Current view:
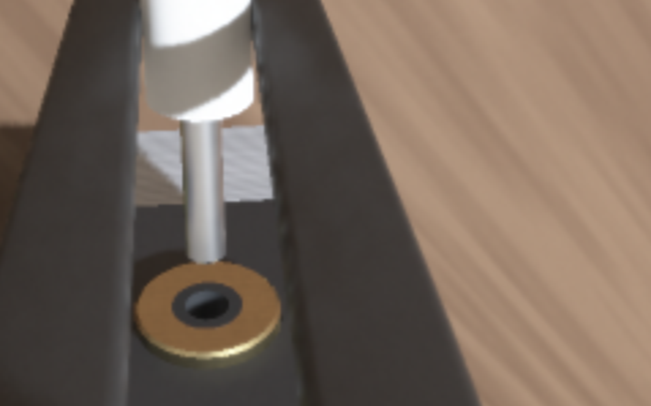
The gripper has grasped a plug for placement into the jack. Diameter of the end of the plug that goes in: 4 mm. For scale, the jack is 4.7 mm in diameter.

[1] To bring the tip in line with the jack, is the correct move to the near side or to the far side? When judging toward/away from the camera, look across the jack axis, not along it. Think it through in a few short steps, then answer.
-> Tip at (206, 256), jack at (207, 305)
Gap along the axis ≈ 10.0 mm
Pushed straight in, it lands at (210, 329)
Its miss has a component of 24.0 px to the near side
Scale that way ≈ 6.24 px/mm
Offset = 24.0 / 6.24 = 3.8 mm
So: Far side

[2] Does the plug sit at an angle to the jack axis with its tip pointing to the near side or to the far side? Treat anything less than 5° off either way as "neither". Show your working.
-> If it were straight, the plug would be seen about 50° from end-on
It's seen about 58° from end-on
Its tail end leans 58 - 50 = 8° to the far side, so its tip points to the near side
So: Near side
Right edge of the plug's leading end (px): (220, 256)
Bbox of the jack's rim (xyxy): [185, 291, 229, 319]
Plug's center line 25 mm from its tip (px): (196, 29)
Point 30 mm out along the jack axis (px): (193, 70)
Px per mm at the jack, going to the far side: 6.1
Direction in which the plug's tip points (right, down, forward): [0.03, 0.97, 0.26]
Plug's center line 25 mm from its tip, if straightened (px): (194, 47)
